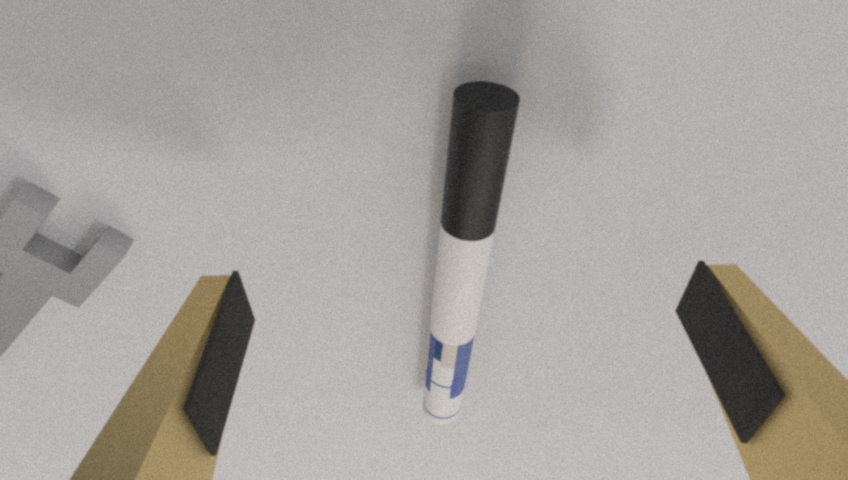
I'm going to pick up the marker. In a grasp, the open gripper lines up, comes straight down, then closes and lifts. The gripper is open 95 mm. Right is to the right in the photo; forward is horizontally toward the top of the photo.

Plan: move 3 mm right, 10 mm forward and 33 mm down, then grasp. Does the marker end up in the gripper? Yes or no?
No

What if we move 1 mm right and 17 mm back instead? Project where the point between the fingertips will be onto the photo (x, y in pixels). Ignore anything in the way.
(467, 340)

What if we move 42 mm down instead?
(455, 179)
